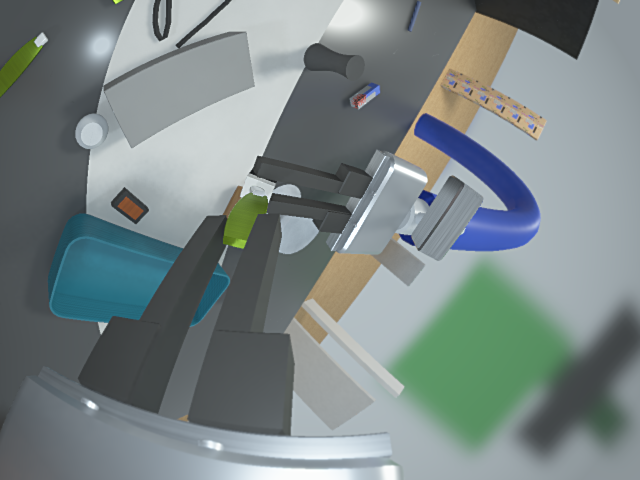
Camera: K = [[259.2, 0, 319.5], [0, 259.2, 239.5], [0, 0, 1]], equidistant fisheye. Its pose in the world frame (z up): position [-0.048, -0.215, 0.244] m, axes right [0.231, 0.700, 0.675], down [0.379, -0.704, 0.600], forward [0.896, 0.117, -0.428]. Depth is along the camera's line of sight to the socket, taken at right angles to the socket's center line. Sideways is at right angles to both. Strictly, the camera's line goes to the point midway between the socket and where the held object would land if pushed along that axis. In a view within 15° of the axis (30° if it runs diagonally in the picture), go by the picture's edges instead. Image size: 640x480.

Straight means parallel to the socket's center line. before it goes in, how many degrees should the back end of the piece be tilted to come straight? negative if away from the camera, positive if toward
-2°
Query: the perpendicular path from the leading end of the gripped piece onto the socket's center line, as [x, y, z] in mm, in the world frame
[-1.3, -1.1, -1.8]
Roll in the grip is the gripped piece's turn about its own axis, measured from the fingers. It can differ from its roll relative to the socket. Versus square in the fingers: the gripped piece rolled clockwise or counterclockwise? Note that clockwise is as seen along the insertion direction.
Clockwise
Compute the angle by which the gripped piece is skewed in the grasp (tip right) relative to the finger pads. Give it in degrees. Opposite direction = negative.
-1
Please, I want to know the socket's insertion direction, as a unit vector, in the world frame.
[0.55, 0.47, -0.69]
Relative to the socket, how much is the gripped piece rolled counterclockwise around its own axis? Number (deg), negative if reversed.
9
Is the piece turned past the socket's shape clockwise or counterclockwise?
counterclockwise
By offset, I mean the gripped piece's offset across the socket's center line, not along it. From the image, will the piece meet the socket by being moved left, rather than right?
Yes
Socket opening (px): [256, 191]
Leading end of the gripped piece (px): [259, 194]
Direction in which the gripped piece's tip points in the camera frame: [-0.03, -0.50, 0.86]
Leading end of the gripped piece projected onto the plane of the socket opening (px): [260, 193]
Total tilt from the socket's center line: 2°
